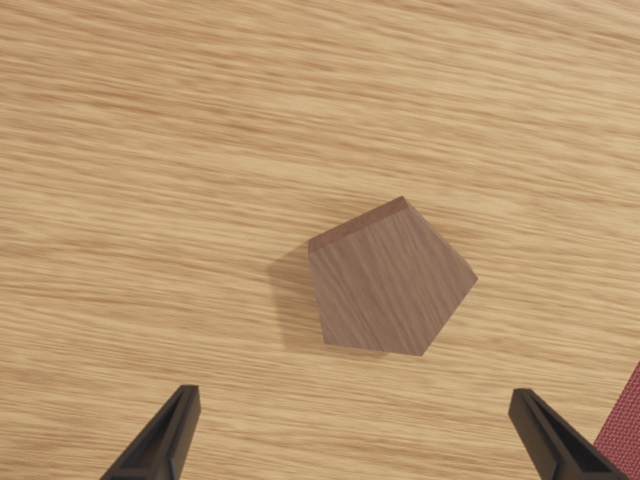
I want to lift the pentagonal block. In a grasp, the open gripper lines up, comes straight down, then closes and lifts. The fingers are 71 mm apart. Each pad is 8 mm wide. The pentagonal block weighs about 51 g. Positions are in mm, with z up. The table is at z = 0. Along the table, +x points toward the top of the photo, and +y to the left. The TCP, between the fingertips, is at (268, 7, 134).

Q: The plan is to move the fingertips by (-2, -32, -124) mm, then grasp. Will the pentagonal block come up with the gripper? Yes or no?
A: No
